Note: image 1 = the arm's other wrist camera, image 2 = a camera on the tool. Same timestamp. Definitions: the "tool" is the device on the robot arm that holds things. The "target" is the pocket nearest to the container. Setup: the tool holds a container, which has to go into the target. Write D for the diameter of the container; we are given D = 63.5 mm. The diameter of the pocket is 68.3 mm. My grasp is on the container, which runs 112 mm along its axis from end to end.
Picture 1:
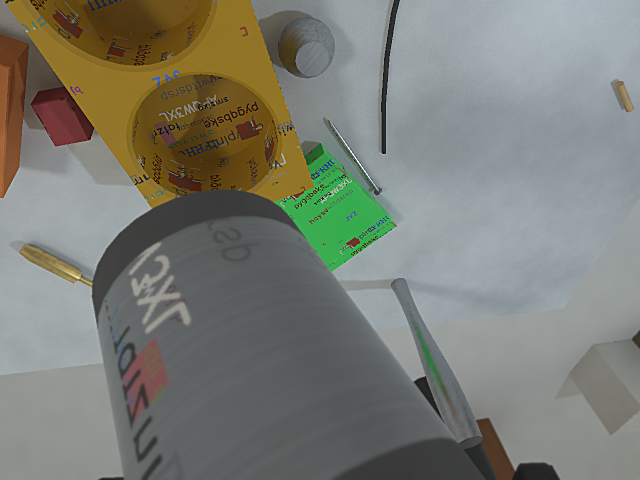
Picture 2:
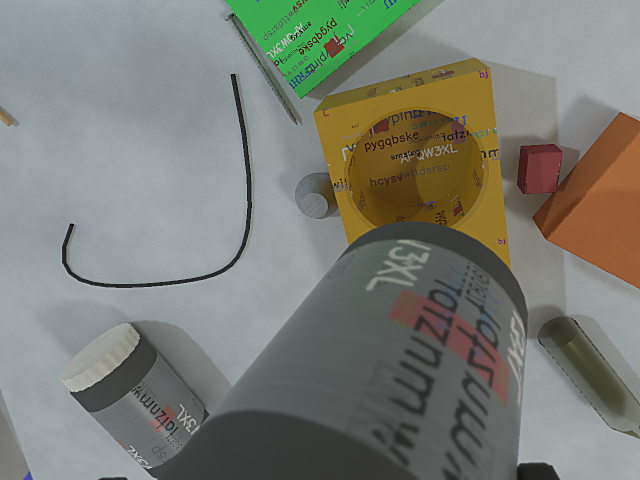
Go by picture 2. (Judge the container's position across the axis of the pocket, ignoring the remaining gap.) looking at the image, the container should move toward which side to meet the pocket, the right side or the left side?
the right side
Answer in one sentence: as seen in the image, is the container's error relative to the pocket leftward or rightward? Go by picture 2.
Its error is leftward.
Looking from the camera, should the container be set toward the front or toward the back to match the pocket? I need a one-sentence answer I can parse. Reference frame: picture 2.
It should be set toward the front.
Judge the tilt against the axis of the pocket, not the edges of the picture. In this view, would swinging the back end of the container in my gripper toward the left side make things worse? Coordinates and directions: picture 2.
Yes
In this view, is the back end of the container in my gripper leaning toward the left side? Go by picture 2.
Yes
